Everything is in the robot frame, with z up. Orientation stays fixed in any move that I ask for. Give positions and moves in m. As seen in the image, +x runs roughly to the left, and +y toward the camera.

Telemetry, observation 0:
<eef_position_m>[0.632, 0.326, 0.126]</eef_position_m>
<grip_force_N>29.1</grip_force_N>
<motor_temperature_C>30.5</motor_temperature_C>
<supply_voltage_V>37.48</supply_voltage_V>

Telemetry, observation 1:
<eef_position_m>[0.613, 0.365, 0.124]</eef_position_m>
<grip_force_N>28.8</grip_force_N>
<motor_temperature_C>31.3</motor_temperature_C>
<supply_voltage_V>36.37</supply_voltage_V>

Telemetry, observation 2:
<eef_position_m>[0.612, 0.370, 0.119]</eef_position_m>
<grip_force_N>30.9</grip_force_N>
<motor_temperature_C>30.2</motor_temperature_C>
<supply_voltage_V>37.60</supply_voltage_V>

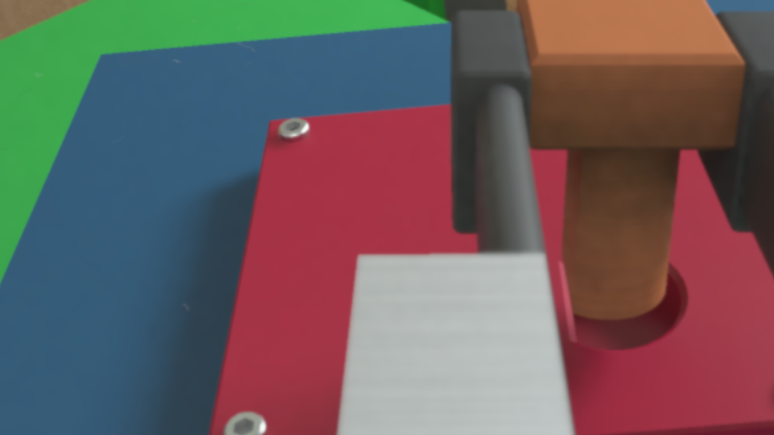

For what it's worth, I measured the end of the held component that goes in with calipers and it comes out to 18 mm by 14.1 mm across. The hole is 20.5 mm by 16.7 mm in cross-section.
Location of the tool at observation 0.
[0.632, 0.326, 0.126]
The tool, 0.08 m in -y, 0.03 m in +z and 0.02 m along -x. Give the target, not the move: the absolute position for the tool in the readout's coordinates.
[0.592, 0.290, 0.149]
